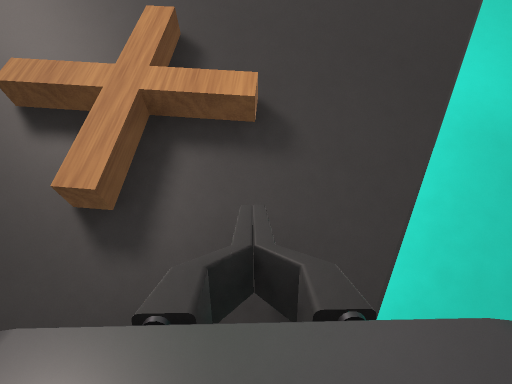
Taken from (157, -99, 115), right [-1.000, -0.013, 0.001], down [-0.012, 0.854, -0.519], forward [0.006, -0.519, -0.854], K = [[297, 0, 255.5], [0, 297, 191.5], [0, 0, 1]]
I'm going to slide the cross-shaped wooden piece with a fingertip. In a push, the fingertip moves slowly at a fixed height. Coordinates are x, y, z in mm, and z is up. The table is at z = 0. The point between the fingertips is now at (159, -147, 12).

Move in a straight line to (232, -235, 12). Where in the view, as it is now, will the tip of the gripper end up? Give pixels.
(119, 74)

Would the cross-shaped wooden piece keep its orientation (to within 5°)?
Yes

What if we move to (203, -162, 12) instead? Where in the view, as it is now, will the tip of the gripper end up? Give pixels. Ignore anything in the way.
(145, 190)

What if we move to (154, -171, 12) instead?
(265, 174)

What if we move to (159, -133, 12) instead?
(252, 260)

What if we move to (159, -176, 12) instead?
(254, 163)
